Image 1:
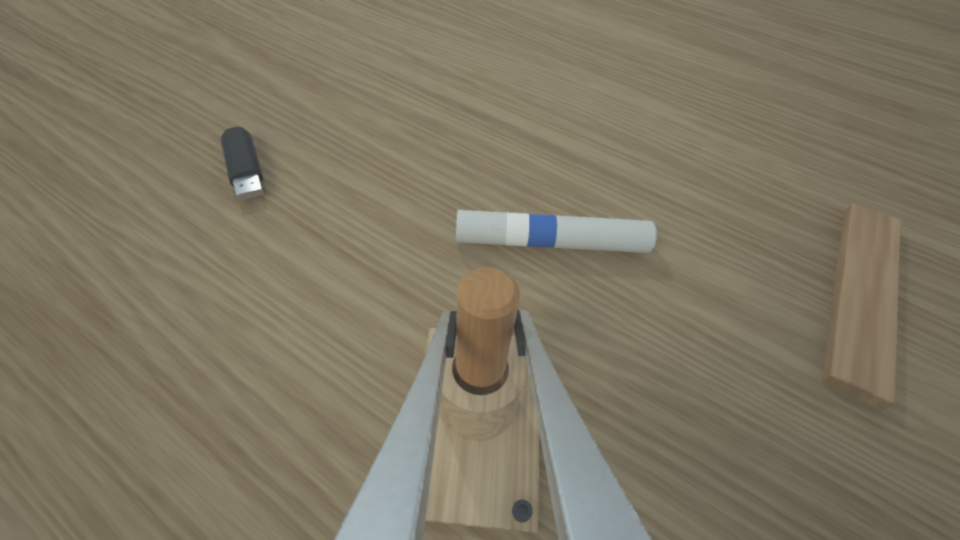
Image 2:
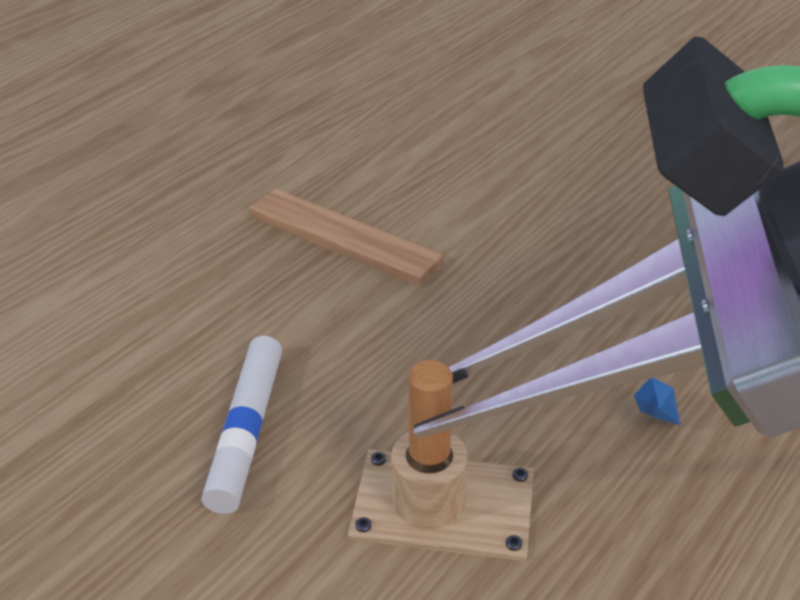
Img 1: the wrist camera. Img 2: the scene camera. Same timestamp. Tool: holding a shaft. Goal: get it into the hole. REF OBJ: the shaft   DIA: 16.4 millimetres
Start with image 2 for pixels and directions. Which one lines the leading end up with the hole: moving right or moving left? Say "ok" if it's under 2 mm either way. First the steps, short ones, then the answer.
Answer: Leading end at (429, 451), hole at (429, 455)
Gap along the axis ≈ 2.0 mm
Pushed straight in, it lands at (429, 455)
Its miss has a component of 0.2 px right
Scale that way ≈ 2.52 px/mm
Offset = 0.2 / 2.52 = 0.1 mm
Answer: ok
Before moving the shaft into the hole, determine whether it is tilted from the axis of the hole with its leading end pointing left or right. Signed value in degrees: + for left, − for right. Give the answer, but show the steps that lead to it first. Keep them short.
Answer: Leading end at (429, 451)
30 mm back along its center line: (430, 398)
If it were straight, that would be at (429, 398)
The difference has a component of 0.2 px right
At about 2.65 px/mm, that's 0.2 / 2.65 = 0.1 mm
Its rear end leans asin(0.1 / 30) = 0° that way
Answer: 0
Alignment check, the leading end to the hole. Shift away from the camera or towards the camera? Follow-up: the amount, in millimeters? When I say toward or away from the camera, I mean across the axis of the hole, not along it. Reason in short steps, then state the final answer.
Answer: Image 2: leading end at (429, 451), hole at (429, 455)
Image 1: leading end at (480, 365), hole at (480, 368)
Let g be the gap along the axis, d the offset away from image 2's camera, and s the offset to the right in image 2
s ≈ 0.1 mm
In image 2 it looks 1.3 mm out along the axis: 0.66 g + 0.75 d = 1.3
In image 1 it looks 0.0 mm across the axis (right is positive): 0.99 d + 0.14 s = 0.0
Solving: g = 2.0 mm, d = 0.0 mm
Answer: 0.0 mm
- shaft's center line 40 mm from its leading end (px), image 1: (488, 296)
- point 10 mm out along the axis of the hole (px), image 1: (481, 353)
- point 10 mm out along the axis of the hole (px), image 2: (429, 438)
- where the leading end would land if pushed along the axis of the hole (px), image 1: (480, 368)
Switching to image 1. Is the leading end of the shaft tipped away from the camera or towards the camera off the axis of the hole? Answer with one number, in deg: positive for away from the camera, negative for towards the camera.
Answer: 0
